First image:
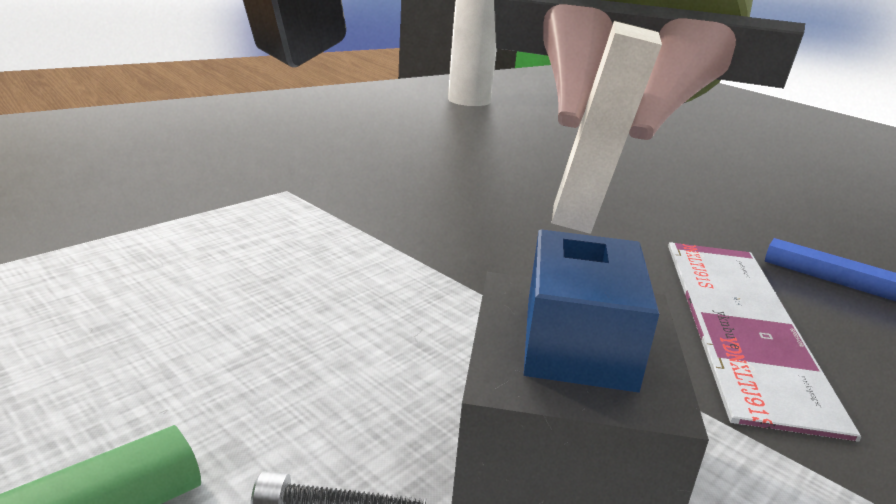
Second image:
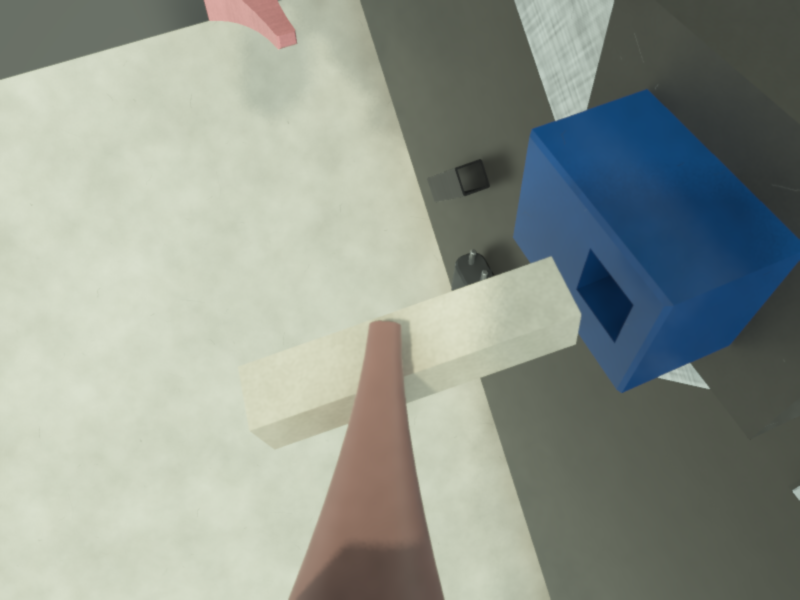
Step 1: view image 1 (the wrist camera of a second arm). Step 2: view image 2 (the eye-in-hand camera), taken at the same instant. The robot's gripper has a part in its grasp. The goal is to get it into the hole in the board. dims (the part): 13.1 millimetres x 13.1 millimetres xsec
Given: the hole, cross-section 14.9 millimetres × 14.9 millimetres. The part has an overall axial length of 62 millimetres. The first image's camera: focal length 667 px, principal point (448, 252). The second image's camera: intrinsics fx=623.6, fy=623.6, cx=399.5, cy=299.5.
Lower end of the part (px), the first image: (571, 218)
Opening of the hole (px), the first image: (585, 250)
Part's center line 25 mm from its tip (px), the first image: (595, 151)
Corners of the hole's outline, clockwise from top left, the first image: (562, 238), (606, 243), (609, 263), (563, 257)
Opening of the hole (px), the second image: (602, 296)
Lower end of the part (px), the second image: (563, 301)
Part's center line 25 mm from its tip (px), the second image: (440, 344)
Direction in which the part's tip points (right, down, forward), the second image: [0.94, -0.33, -0.01]
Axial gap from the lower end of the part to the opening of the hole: 10.7 mm
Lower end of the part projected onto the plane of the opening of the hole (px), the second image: (611, 281)
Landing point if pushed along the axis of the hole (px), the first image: (566, 247)
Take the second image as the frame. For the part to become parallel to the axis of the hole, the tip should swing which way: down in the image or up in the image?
Up
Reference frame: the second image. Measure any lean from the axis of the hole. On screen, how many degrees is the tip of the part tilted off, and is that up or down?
3°, down
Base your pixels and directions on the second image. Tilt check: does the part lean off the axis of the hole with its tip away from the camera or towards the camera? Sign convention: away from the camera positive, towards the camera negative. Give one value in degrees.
-10
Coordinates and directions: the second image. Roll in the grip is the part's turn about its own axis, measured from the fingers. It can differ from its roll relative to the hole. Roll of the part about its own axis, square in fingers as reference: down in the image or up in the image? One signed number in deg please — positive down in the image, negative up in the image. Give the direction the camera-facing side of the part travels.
-11
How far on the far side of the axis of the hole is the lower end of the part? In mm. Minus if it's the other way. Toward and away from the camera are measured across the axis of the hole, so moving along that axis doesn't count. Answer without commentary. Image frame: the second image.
-5.9
